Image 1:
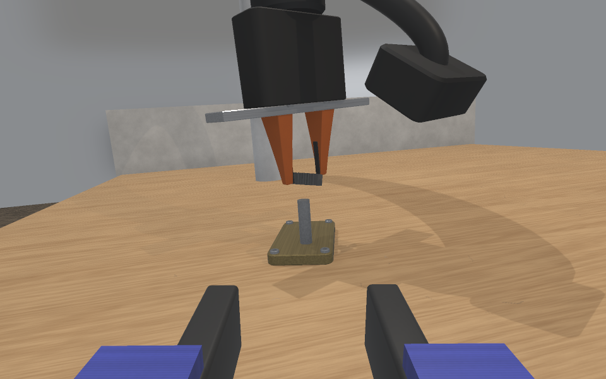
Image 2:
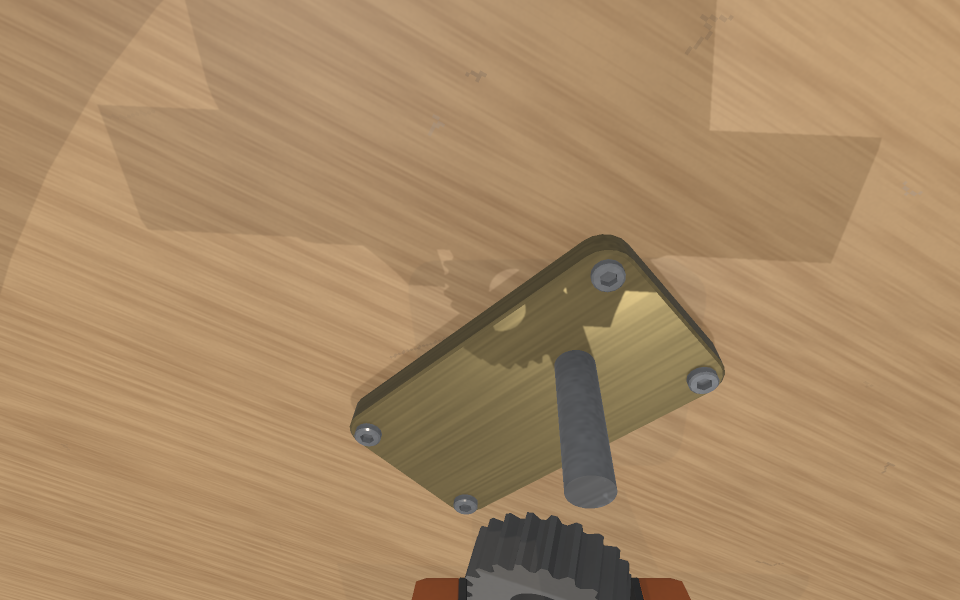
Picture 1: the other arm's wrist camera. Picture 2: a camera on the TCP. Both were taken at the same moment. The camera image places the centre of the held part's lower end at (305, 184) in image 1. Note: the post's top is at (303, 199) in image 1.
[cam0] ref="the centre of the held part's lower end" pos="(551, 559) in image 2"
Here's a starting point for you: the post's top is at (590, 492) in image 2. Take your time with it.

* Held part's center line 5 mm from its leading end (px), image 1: (305, 178)
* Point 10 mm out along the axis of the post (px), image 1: (302, 186)
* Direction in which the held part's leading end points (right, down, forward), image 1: [-0.06, 1.00, 0.00]
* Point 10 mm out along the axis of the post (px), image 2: (597, 546)
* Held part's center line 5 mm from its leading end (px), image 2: (545, 589)
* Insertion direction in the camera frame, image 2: [0.06, -0.56, 0.82]
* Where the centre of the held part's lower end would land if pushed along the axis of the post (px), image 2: (548, 507)
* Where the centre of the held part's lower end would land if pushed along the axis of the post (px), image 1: (306, 197)

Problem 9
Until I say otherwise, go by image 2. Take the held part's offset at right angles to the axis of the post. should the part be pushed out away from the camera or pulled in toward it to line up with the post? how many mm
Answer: pulled in toward the camera, 3.7 mm

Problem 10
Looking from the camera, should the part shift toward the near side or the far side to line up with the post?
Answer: Near side

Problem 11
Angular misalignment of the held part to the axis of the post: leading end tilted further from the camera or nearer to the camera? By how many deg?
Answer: 1.3 degrees nearer

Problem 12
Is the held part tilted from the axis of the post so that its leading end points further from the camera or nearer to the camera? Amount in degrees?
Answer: 1.3 degrees nearer

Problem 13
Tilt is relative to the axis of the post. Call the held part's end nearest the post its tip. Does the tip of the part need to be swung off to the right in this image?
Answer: No.

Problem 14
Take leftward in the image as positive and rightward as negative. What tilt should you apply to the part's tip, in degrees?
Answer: 12.6°

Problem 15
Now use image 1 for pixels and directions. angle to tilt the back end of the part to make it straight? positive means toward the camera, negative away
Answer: +10.4°

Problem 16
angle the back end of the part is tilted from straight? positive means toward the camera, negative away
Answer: -10.4°
